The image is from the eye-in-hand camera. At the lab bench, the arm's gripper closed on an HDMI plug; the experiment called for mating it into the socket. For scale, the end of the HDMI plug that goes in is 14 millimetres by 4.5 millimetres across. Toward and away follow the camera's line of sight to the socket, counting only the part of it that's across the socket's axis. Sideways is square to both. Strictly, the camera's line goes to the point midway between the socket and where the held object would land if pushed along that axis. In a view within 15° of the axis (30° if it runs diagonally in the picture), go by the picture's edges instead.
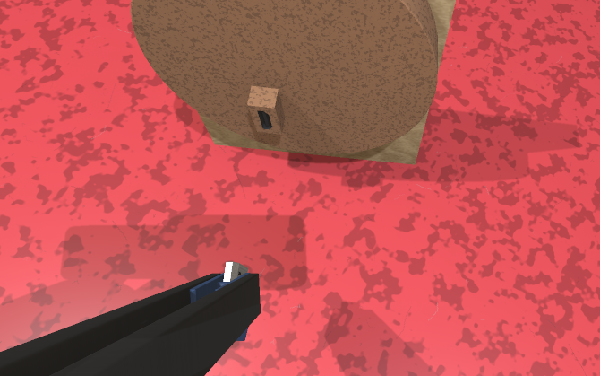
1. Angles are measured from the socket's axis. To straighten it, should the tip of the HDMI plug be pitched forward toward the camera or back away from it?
The tip should be pitched back away from the camera.

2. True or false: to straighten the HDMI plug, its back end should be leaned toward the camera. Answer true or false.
true

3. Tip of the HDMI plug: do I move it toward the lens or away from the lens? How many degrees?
Away from the lens, 4°

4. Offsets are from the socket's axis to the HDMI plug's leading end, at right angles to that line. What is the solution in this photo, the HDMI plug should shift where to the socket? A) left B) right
A

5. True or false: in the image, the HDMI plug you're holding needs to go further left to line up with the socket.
True

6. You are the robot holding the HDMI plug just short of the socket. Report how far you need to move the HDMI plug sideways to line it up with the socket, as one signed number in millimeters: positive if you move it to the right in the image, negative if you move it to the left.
-0.9 mm
